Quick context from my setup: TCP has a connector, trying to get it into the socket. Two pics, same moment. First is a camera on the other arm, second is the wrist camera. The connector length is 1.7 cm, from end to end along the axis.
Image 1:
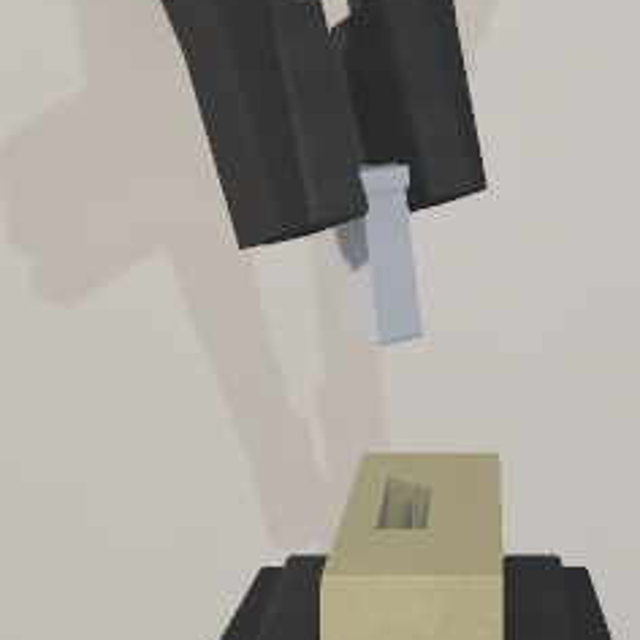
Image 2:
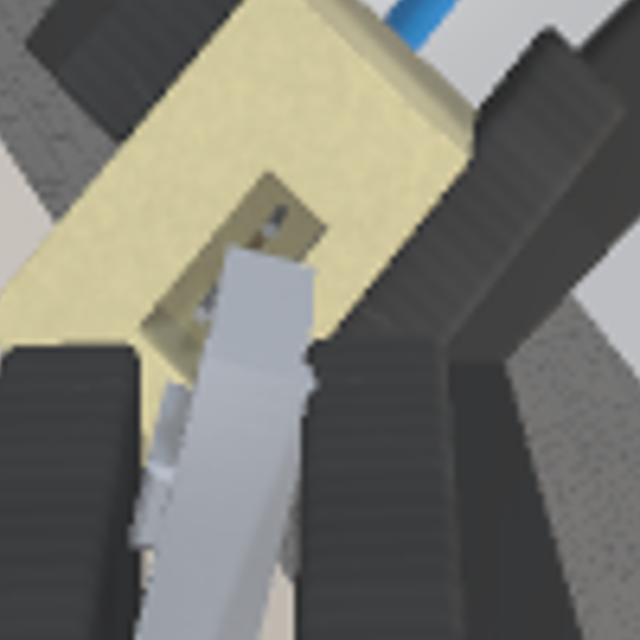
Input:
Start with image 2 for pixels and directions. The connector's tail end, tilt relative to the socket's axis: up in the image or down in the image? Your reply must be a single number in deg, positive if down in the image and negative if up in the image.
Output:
6
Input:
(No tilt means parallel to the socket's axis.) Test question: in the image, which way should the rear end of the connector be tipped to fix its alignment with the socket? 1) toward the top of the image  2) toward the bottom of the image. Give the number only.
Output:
1
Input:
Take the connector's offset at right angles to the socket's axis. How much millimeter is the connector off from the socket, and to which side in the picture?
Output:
3.0 mm to the right
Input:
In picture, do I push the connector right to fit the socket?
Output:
No
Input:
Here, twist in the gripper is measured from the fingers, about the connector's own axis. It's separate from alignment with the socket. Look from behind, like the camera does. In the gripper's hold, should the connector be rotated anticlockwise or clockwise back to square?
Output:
It should be rotated anticlockwise by 15 degrees.
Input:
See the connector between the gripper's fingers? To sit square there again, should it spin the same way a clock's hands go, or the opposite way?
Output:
It should spin the opposite way to a clock's hands, by 15°.
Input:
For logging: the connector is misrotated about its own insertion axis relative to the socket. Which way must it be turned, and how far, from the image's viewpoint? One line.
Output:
clockwise 27 degrees
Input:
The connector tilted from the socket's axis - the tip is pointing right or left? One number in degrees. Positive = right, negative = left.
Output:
-5
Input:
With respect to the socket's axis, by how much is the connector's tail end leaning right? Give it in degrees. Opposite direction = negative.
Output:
5
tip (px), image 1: [381, 332]
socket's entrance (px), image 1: [406, 500]
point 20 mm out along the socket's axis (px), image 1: [407, 300]
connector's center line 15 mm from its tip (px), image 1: [364, 183]
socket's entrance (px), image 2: [232, 278]
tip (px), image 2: [244, 369]
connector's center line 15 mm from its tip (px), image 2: [225, 512]
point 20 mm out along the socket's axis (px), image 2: [175, 379]
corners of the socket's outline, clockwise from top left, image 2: [267, 168], [329, 228], [197, 392], [135, 329]
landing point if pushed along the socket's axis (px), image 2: [284, 284]
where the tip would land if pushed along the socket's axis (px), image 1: [380, 509]
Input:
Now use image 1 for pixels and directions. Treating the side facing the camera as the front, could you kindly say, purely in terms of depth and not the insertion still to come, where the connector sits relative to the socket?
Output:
In front of it
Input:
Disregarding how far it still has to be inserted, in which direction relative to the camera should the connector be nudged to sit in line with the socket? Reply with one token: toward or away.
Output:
away
